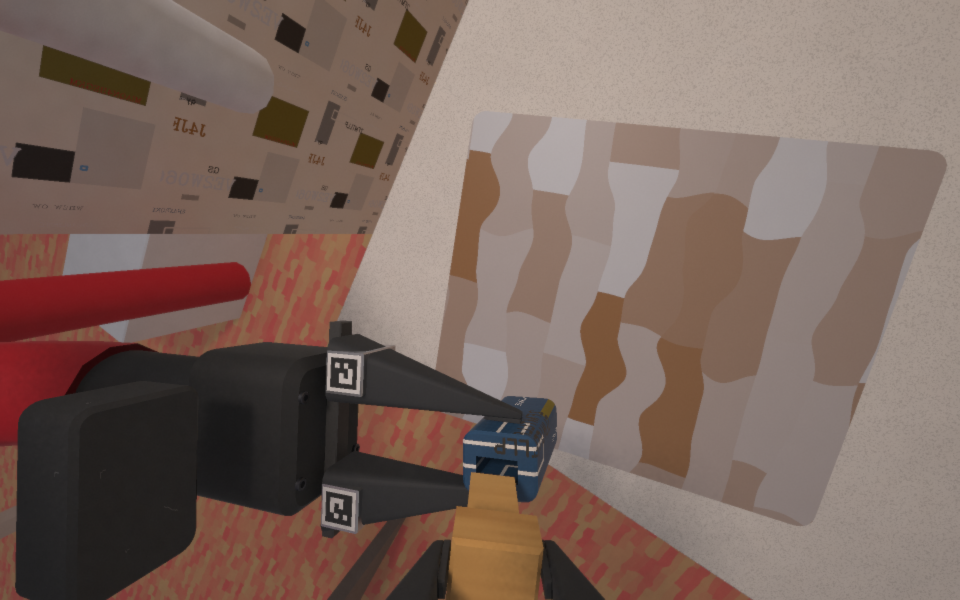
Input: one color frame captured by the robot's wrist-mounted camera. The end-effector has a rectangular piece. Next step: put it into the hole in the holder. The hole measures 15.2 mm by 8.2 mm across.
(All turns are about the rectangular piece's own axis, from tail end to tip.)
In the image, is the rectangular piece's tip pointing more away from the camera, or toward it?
away
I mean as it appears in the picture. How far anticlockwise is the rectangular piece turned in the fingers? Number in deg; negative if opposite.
-7.2
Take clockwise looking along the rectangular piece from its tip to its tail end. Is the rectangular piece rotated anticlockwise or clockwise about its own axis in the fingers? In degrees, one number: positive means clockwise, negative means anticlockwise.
-7.2
